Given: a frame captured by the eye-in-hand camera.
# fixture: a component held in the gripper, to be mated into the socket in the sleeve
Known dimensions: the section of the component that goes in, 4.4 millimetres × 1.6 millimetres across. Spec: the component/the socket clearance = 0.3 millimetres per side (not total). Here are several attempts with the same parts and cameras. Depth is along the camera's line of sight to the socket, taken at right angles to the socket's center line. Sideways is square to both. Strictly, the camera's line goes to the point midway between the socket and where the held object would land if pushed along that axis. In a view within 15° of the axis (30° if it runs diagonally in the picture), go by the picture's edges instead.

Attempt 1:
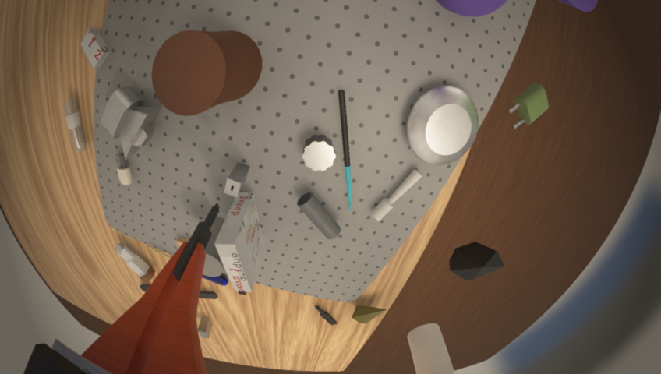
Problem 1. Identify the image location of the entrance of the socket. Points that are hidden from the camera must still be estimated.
(232, 188)

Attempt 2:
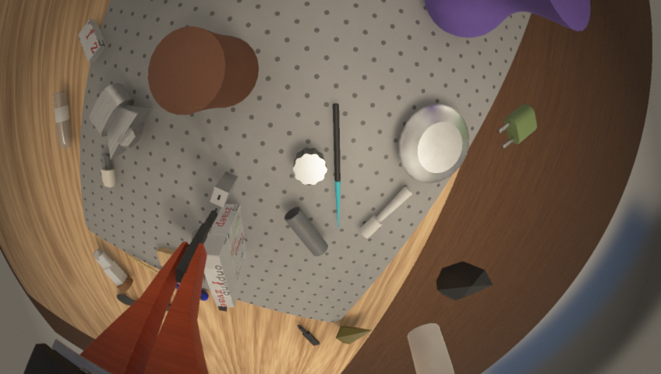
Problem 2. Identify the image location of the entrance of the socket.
(219, 197)

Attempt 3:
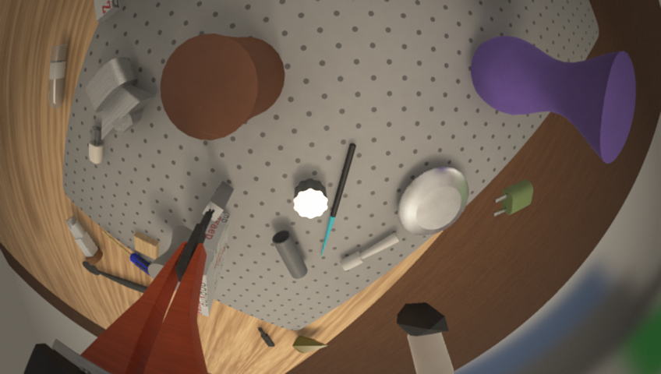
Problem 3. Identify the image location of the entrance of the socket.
(212, 211)

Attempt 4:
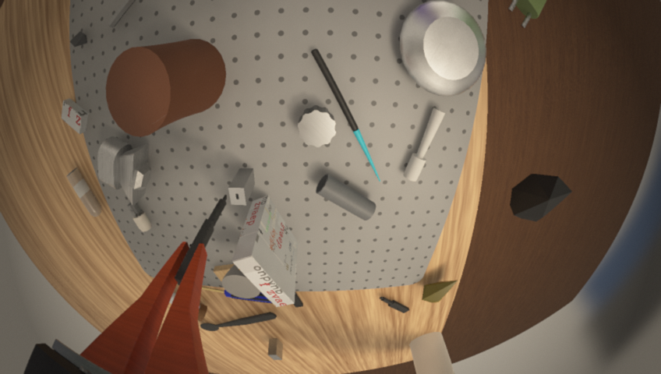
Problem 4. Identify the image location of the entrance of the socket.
(237, 196)

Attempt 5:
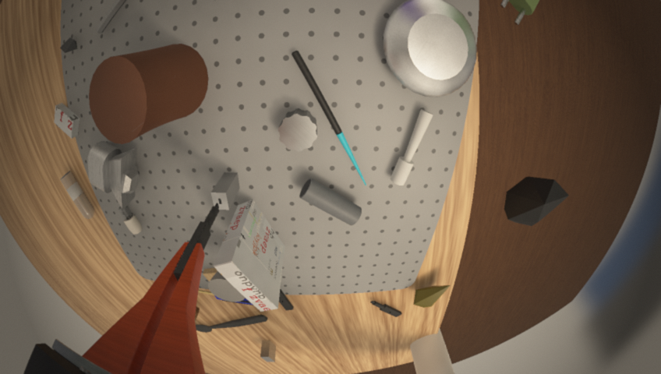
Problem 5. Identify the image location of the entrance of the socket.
(220, 201)

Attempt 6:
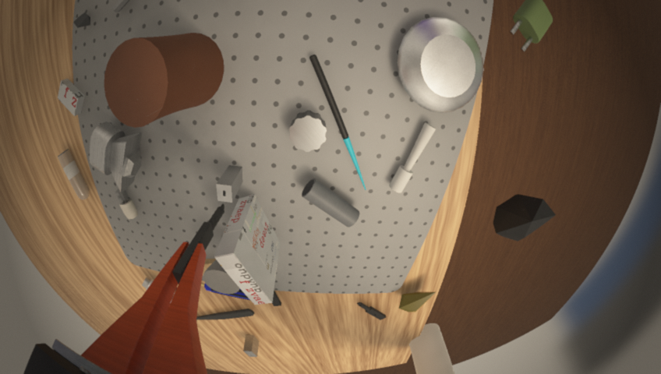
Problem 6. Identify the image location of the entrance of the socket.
(224, 193)
